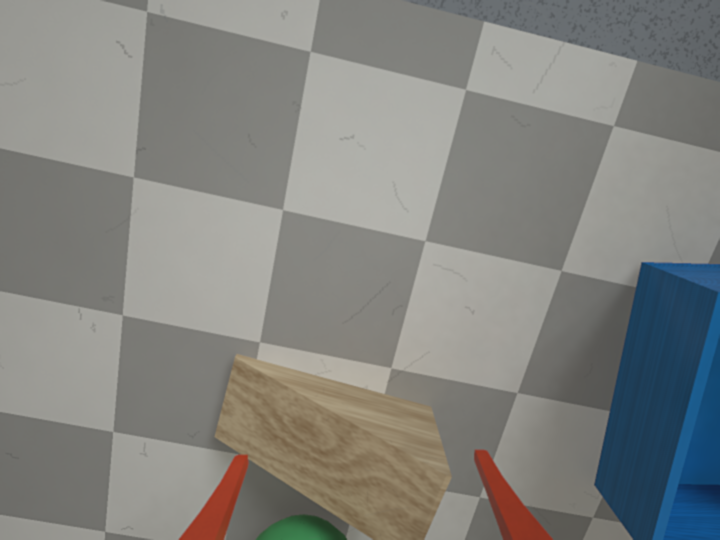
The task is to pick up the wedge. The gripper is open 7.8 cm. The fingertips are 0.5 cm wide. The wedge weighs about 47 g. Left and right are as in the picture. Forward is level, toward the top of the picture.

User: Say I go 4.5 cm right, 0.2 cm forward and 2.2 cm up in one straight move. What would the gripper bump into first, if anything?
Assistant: Nothing
